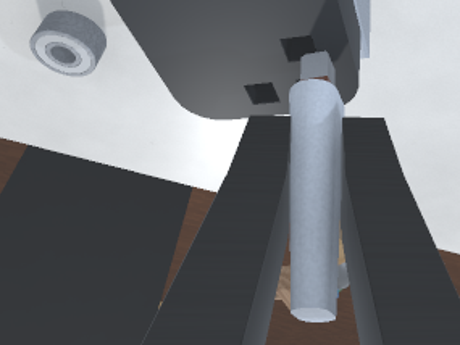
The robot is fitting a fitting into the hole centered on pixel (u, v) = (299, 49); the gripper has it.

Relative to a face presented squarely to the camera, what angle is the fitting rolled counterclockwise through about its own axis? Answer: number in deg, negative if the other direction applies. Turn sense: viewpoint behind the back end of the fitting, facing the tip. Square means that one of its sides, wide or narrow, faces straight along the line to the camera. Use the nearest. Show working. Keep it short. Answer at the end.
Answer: Across its tip, its midline runs from [308, 61] to [328, 57]
Square to the camera, that would run from [307, 59] to [329, 59]
So it's rolled about 17° counterclockwise
So: 17

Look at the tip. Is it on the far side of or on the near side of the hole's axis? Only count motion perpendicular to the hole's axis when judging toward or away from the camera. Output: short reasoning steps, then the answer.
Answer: Tip at [318, 59], hole at [299, 49]
Gap along the axis ≈ 0.6 mm
Pushed straight in, it lands at [318, 57]
Its miss has a component of 6.0 px to the far side
Scale that way ≈ 2.95 px/mm
Offset = 6.0 / 2.95 = 2.0 mm
So: far side

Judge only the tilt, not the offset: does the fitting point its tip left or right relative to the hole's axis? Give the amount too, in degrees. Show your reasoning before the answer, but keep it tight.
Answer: Tip at [318, 59]
50 mm back along its center line: [314, 264]
If it were straight, that would be at [295, 253]
The difference has a component of 21.1 px right
At about 5.44 px/mm, that's 21.1 / 5.44 = 3.9 mm
Its back end leans asin(3.9 / 50) = 4° that way, so its tip points left
So: left, 4°

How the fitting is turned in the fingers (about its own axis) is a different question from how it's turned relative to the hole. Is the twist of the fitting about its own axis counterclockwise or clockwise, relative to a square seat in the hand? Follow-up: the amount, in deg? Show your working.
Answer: Across its tip, its midline runs from [308, 61] to [328, 57]
Square in the fingers, that would run from [307, 59] to [329, 59]
So it's rolled about 17° counterclockwise
So: counterclockwise, 17°

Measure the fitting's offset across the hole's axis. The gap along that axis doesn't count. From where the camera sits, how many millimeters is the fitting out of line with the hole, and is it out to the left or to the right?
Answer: 4.9 mm, to the right

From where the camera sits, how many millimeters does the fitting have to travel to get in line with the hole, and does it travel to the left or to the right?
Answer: 4.9 mm, to the left

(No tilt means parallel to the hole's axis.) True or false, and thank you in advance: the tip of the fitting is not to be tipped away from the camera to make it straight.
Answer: False

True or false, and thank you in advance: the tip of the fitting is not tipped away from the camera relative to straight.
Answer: True
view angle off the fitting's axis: 50°
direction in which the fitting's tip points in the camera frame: [0.01, -0.80, 0.60]
